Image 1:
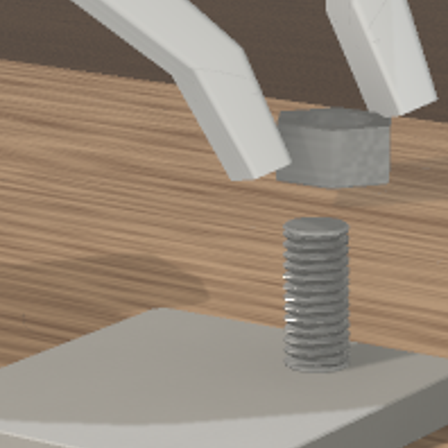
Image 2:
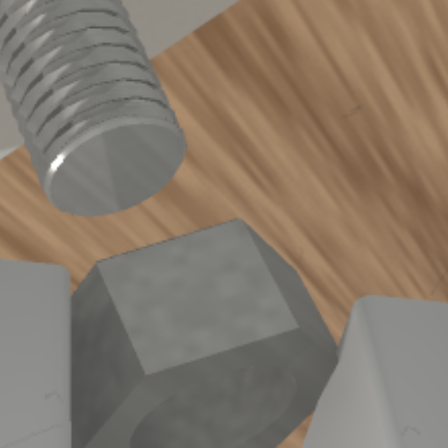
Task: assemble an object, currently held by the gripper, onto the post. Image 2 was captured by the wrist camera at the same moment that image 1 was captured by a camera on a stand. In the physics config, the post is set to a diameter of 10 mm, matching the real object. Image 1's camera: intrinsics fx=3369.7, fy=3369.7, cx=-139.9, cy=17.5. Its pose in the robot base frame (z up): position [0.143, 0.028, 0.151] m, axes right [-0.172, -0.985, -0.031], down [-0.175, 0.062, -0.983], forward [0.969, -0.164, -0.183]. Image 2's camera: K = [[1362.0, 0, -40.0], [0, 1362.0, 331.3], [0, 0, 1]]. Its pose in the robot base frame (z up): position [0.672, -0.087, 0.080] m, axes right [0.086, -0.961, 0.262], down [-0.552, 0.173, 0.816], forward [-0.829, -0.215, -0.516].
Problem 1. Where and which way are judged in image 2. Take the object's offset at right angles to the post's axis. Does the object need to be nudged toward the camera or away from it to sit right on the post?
Toward it

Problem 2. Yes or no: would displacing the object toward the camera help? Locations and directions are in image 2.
Yes

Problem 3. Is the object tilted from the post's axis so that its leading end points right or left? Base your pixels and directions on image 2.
left

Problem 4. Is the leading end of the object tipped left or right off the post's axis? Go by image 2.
left
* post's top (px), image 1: (316, 224)
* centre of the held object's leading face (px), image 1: (333, 176)
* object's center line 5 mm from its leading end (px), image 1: (333, 142)
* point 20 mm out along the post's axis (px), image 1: (315, 90)
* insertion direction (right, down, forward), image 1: [0.03, 0.98, 0.18]
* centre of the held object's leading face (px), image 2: (162, 308)
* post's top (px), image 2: (116, 171)
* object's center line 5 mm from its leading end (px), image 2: (191, 371)
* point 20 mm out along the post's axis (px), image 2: (228, 434)
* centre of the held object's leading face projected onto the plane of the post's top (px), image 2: (121, 212)
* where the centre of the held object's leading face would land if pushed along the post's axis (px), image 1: (333, 230)
